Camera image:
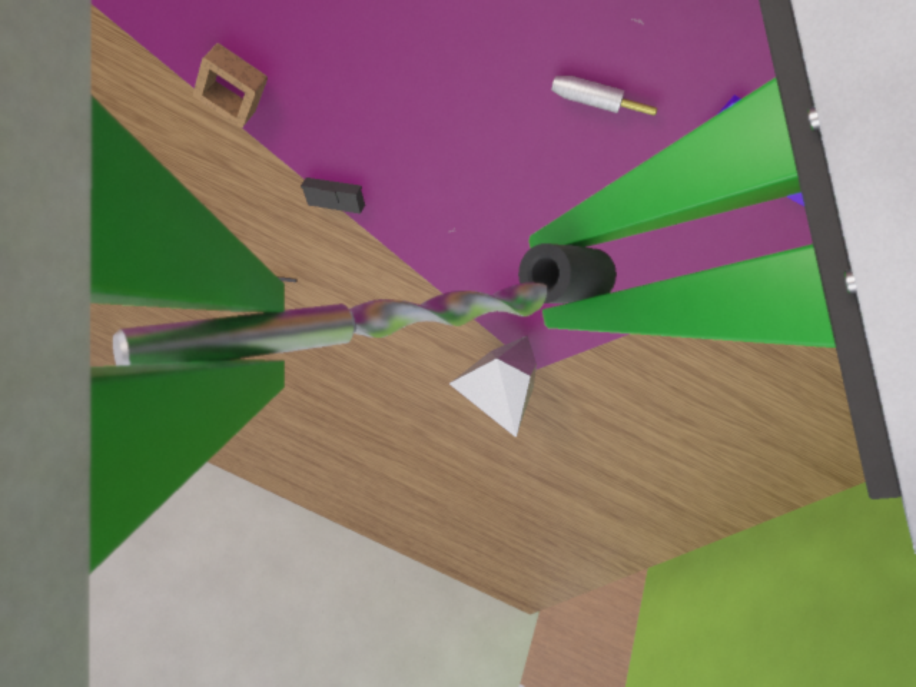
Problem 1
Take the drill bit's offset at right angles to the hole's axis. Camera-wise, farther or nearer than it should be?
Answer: Nearer
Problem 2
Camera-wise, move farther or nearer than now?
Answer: Farther
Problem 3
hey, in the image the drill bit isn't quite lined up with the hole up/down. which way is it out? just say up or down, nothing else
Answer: down
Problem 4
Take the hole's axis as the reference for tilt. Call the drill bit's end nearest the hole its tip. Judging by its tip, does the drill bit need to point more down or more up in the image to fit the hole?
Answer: down
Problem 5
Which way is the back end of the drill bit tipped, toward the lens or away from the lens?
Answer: Away from the lens
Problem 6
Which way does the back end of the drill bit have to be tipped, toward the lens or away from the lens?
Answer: Toward the lens
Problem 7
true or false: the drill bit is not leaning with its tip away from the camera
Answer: true
